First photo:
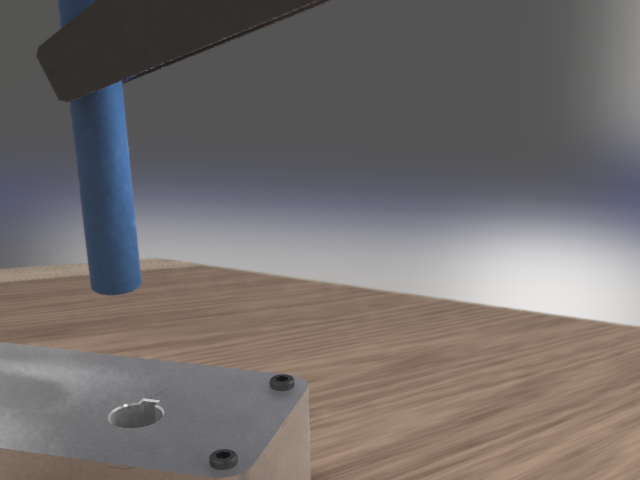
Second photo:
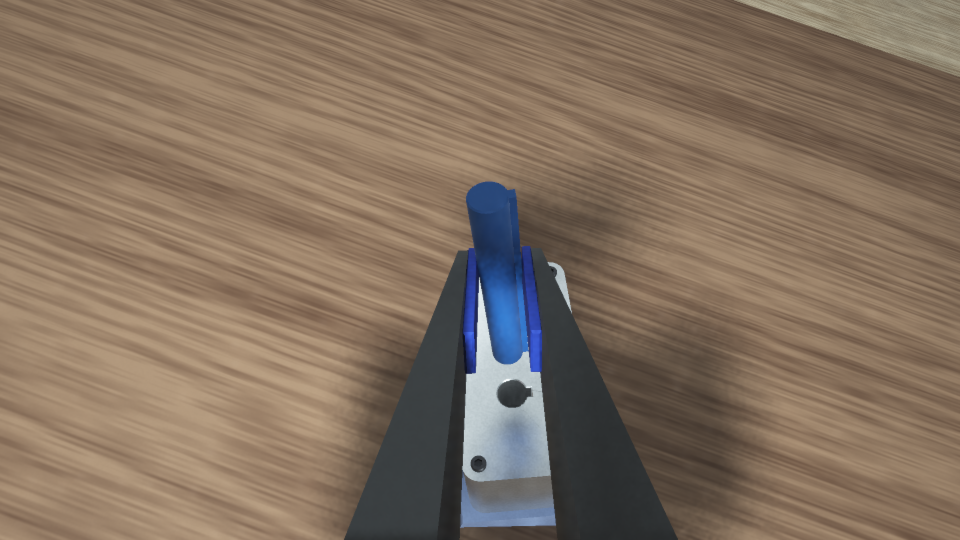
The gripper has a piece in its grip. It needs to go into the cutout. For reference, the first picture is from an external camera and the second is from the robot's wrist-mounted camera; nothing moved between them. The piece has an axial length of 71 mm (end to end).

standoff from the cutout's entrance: 27.5 mm
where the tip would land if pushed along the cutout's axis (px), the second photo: (509, 389)
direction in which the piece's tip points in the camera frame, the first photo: [0.04, 0.93, 0.36]
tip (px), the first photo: (116, 286)
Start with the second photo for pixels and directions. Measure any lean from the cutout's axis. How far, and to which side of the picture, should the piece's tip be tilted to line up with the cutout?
3° to the left
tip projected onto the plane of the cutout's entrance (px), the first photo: (127, 416)
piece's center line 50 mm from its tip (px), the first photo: (87, 22)
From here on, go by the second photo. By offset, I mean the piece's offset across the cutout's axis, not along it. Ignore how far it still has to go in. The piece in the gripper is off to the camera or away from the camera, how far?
Away from the camera, 1.4 mm.
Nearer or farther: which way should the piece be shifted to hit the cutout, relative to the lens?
Nearer
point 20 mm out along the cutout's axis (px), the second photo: (511, 366)
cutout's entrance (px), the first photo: (136, 414)
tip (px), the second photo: (507, 351)
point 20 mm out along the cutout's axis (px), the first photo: (128, 321)
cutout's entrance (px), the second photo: (512, 393)
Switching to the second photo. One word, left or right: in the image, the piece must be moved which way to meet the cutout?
right
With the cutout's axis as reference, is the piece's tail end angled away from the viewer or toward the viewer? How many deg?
0°
